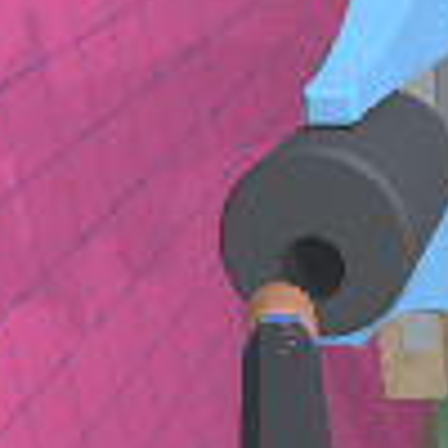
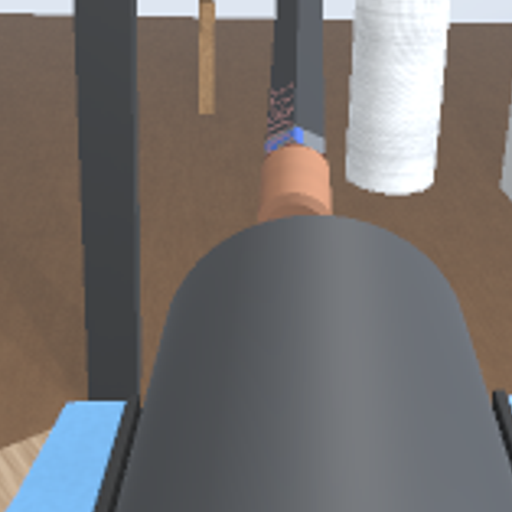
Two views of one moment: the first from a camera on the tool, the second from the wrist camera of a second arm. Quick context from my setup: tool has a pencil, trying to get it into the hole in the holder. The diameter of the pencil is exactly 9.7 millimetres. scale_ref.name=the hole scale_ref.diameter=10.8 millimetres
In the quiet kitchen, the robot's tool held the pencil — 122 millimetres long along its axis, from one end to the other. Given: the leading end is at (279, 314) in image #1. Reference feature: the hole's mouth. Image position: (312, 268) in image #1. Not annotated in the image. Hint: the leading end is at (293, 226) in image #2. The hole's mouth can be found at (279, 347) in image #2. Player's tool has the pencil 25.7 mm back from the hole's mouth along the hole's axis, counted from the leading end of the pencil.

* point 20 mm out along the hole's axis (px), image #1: (279, 310)
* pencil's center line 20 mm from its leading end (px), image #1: (281, 365)
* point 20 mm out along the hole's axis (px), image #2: (283, 257)
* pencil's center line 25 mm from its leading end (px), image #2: (296, 117)
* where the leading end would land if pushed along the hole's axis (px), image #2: (292, 334)
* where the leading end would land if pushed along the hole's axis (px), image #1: (321, 261)
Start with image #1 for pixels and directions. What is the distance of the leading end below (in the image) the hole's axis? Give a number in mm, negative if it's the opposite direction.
-1.4
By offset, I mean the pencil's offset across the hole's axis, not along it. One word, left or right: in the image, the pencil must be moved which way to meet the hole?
left
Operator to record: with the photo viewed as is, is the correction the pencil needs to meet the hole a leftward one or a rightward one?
Leftward
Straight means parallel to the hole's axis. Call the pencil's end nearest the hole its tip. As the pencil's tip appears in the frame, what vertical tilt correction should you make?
Tip tilted up
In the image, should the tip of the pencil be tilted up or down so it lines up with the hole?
up
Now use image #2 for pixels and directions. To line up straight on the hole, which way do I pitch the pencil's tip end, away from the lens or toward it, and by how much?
Toward the lens, 16°
